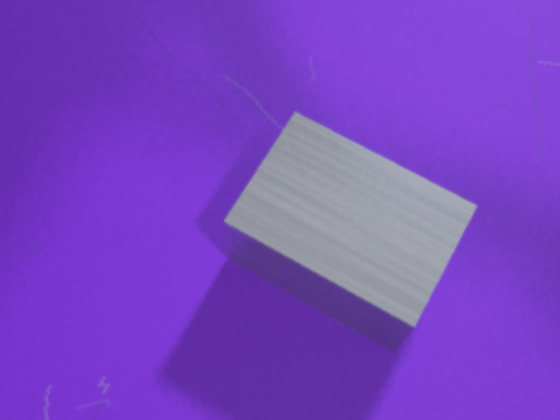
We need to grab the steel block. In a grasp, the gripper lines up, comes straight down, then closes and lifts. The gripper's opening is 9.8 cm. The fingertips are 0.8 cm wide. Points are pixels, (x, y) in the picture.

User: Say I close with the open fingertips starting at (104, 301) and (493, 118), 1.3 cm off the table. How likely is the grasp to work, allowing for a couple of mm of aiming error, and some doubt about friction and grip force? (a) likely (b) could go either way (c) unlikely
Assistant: a
